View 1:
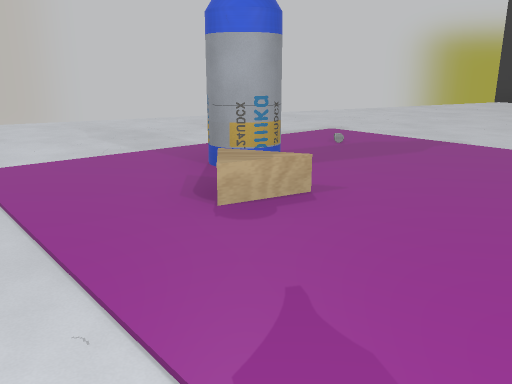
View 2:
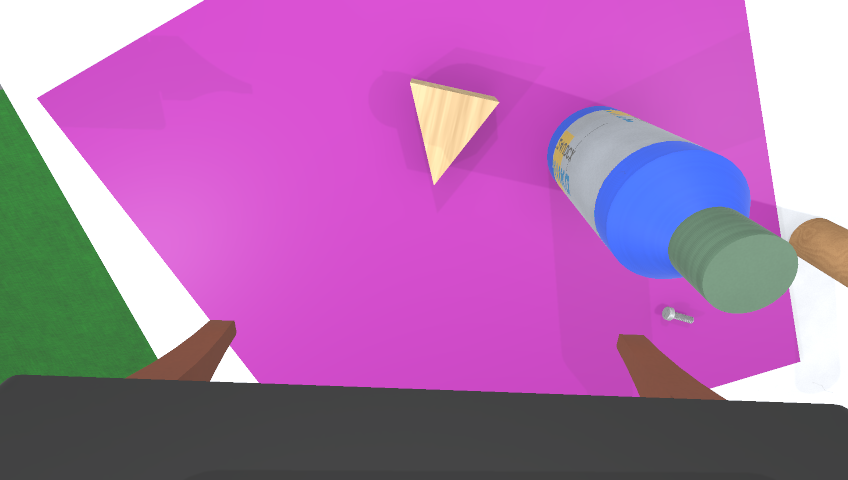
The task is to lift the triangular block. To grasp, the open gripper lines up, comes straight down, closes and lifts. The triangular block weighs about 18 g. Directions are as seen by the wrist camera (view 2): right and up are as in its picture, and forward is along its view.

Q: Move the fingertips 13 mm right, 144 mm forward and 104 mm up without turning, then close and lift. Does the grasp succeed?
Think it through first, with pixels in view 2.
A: Open fingertips: (363, 95) and (532, 100)
Their height above the table: 13 mm
Way in: clear.
The fingers overlap it by 10 mm from their tips.
Width at the pads: 48 mm
Once gripped, the pads press on it about 10° from head-on.
Weight: about 18 g
Center of mass: (447, 121), 16 mm horizontally from the middle of where it's gripped
The pads can hold that.
Answer: Yes.

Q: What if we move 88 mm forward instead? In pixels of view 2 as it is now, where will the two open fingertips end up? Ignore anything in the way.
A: (317, 288) and (533, 296)

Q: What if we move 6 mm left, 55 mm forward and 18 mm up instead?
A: (281, 249) and (538, 257)

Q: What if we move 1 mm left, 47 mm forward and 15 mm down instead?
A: (286, 343) and (557, 353)

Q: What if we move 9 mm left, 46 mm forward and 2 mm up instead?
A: (264, 295) and (537, 304)

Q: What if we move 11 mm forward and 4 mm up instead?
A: (251, 303) and (599, 315)

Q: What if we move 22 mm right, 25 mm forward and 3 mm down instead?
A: (340, 320) and (655, 330)

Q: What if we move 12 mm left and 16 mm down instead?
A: (189, 391) and (571, 405)

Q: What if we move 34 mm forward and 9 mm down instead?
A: (279, 334) and (572, 345)
